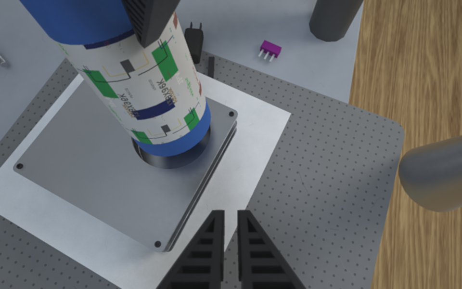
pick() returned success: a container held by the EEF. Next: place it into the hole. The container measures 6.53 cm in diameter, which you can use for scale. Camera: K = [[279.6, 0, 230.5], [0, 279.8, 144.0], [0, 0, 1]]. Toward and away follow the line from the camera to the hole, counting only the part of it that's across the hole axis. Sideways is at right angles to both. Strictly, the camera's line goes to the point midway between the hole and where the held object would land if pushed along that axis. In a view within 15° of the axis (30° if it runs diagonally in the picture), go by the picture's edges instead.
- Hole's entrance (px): (171, 130)
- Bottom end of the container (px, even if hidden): (173, 123)
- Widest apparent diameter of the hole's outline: 80 px
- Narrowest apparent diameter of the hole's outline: 71 px
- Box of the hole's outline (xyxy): [131, 96, 210, 168]
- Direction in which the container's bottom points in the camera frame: [0.16, 0.53, 0.83]
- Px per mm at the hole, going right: 1.1
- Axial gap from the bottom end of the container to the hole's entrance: 16.2 mm
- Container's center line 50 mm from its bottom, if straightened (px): (159, 91)
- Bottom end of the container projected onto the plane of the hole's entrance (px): (176, 131)

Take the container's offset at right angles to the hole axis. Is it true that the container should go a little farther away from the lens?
Yes

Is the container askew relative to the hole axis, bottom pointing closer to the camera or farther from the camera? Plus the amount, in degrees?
Closer, 15°

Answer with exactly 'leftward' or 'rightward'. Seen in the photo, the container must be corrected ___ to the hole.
leftward

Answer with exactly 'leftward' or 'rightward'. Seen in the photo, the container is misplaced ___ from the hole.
rightward
